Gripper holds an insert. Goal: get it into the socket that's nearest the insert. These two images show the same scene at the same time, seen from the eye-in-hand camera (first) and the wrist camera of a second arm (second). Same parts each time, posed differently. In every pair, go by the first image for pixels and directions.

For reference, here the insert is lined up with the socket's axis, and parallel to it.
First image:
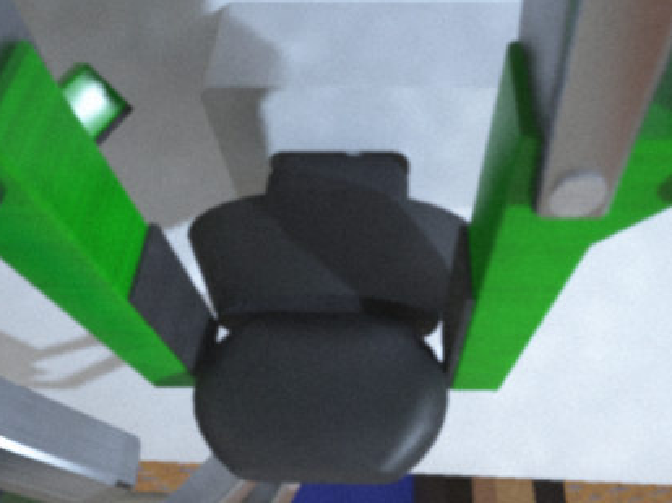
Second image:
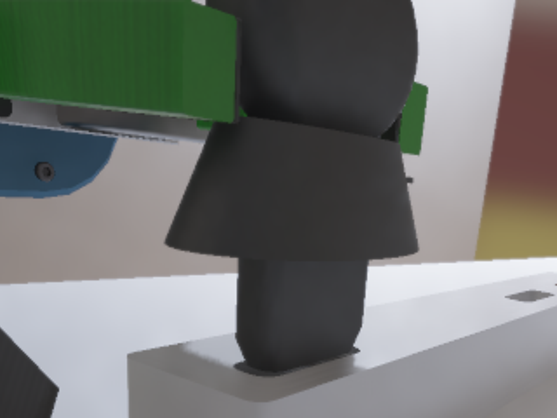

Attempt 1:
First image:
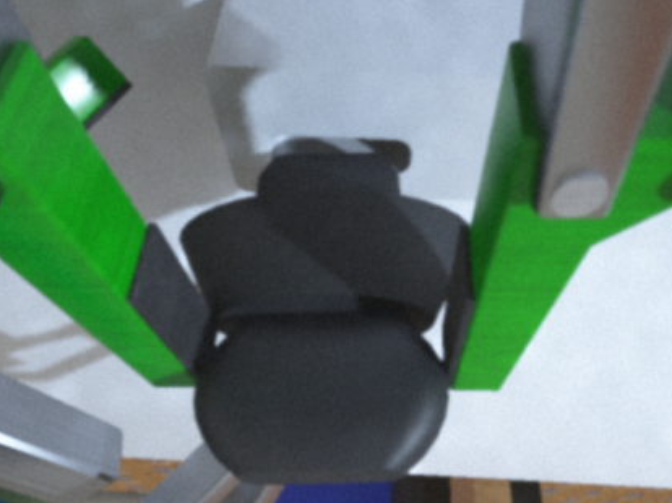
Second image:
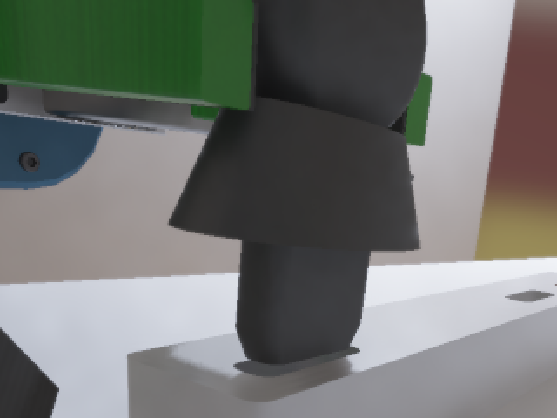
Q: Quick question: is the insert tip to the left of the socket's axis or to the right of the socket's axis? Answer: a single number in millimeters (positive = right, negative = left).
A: -2.3
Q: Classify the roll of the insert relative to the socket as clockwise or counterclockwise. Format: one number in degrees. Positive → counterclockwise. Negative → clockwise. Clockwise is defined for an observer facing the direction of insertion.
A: 3
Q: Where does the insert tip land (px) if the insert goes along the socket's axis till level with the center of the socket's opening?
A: [330, 160]
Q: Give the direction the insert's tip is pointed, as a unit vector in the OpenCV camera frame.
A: [-0.03, -0.90, 0.44]

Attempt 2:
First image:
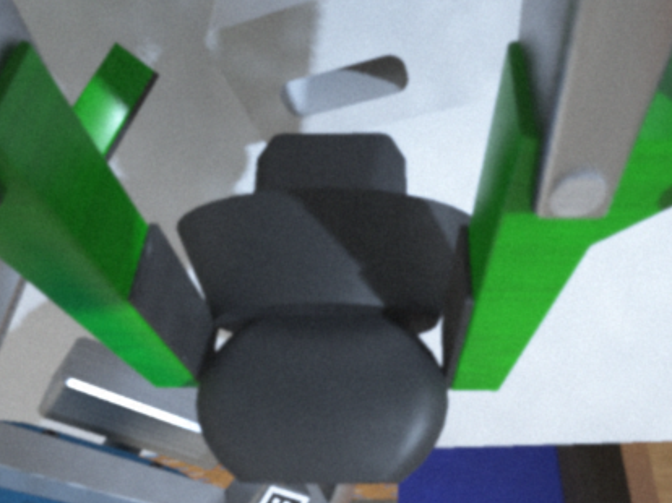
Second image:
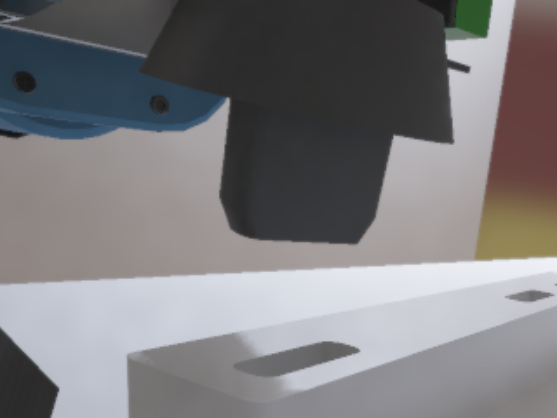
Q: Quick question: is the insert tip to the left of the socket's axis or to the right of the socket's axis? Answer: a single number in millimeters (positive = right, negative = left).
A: -1.1
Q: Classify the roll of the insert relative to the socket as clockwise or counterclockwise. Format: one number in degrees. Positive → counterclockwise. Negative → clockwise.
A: -16
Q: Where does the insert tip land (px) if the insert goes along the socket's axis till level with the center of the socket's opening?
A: [339, 76]
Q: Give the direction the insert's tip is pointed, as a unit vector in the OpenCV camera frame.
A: [0.00, -0.95, 0.30]

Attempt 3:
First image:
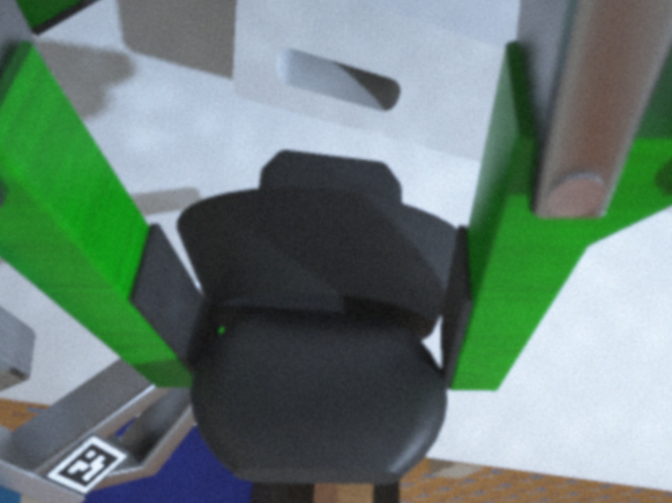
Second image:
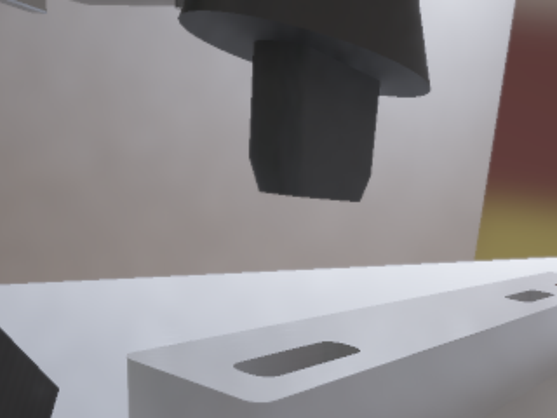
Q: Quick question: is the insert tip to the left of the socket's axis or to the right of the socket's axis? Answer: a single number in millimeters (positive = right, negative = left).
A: 0.0
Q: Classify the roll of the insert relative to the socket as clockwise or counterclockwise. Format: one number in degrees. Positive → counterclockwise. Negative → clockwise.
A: 8
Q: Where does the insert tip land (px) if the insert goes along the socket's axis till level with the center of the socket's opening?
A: [339, 82]
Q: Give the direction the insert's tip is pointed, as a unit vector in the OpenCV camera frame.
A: [-0.02, -0.89, 0.45]

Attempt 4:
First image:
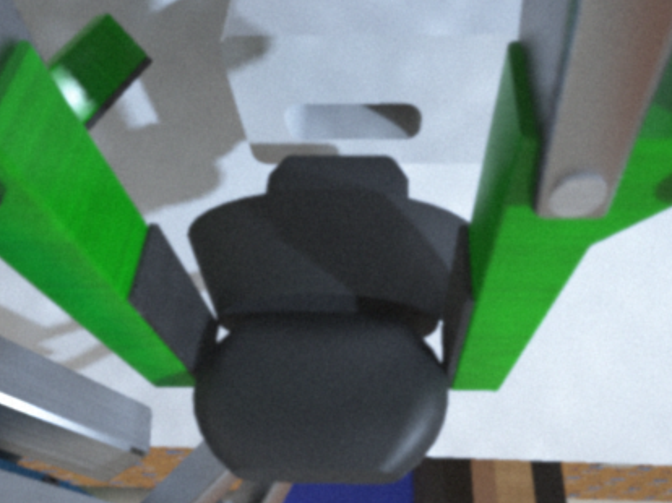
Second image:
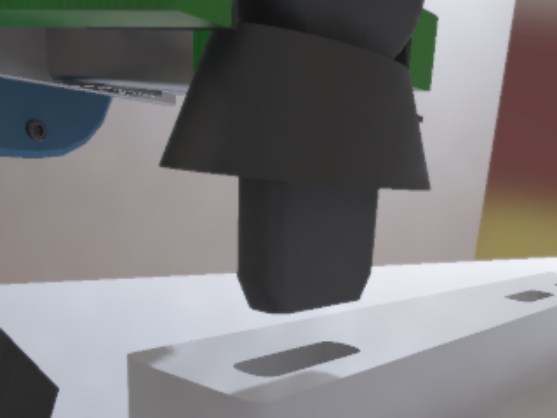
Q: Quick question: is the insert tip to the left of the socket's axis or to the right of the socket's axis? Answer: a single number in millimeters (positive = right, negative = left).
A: -2.4
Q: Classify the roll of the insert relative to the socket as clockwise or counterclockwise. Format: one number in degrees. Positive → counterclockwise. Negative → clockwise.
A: 0
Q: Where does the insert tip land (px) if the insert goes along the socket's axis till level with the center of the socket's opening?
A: [342, 132]
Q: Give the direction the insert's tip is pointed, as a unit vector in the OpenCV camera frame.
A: [0.02, -0.89, 0.45]
